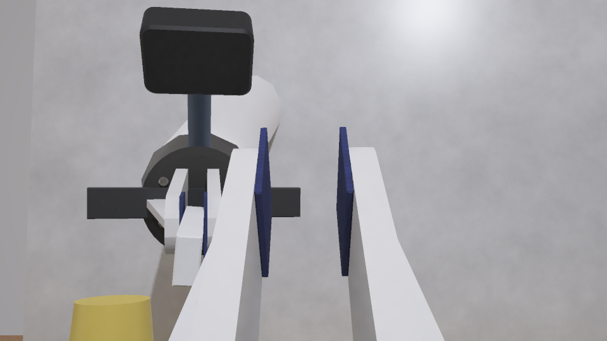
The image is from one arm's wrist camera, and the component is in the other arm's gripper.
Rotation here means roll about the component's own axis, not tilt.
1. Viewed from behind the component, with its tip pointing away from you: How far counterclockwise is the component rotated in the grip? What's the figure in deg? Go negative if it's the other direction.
5
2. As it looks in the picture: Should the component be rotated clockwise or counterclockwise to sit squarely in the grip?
Counterclockwise
